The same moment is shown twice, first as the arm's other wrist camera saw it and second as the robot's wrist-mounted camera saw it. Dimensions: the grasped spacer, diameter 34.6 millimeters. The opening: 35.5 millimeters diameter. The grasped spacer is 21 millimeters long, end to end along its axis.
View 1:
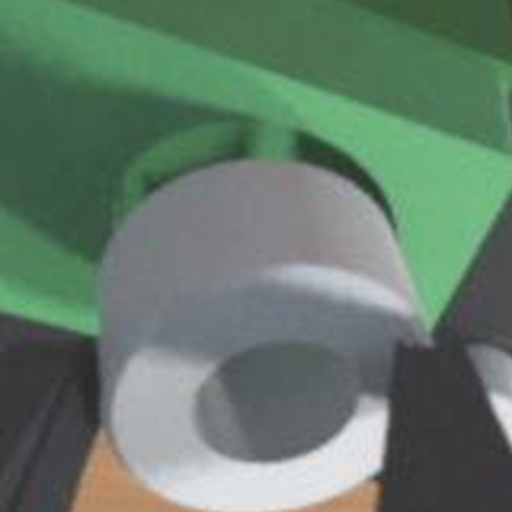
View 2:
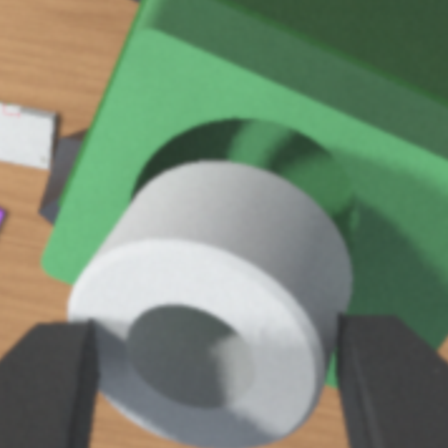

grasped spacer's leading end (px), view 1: (253, 284)
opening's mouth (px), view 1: (255, 240)
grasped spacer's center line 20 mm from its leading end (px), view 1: (277, 401)
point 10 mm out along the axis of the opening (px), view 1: (247, 293)
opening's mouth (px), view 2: (242, 222)
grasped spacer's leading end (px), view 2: (233, 266)
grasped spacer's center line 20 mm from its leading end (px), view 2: (190, 354)
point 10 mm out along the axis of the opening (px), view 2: (239, 258)
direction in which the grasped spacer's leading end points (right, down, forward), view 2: [0.29, -0.54, 0.79]
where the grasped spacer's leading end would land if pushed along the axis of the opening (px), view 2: (237, 229)
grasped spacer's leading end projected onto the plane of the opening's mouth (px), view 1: (261, 231)
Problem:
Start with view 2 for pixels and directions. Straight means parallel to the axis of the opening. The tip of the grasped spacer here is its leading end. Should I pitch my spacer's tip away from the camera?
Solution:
Yes.
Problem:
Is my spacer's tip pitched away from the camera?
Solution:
No.
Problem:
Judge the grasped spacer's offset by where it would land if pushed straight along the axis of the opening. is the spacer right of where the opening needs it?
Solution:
no
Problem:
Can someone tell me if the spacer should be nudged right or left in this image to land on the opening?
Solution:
It should be nudged right.
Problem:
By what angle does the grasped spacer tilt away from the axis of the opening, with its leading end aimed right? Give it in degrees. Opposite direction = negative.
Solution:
12
